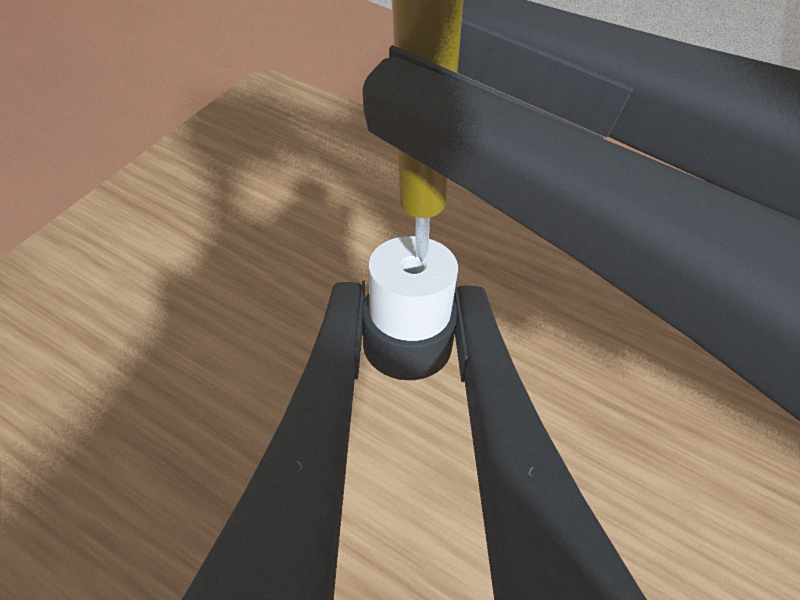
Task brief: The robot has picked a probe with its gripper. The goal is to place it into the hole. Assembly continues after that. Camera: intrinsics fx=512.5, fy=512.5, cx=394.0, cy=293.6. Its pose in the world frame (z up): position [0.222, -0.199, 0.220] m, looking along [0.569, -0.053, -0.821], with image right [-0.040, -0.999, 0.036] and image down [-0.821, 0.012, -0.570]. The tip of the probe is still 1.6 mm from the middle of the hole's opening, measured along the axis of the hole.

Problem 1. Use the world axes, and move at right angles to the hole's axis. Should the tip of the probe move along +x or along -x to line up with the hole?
+x
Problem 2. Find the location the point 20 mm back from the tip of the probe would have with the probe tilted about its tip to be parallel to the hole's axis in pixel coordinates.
x=430, y=167
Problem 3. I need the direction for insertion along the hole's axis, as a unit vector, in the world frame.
[-0.16, 0.00, -0.99]
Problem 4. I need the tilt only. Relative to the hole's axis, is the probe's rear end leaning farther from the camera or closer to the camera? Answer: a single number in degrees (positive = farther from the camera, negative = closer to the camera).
-16
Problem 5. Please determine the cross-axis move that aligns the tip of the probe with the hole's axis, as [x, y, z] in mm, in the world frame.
[0.9, 1.4, -0.1]
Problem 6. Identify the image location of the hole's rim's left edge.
x=402, y=263
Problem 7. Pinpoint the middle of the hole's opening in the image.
x=413, y=264
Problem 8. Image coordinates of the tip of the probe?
x=421, y=261
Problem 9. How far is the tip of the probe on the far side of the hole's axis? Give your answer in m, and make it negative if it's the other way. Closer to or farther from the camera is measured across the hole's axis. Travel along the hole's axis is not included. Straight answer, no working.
-0.001
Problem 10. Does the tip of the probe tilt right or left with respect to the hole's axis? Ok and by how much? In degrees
2° right
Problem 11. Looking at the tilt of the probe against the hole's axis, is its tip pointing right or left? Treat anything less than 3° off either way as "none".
none
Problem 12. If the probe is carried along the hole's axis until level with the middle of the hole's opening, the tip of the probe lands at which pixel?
x=421, y=267
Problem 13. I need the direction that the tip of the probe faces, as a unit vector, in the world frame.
[0.11, -0.08, -0.99]
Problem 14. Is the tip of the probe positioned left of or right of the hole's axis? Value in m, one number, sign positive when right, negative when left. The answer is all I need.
0.001
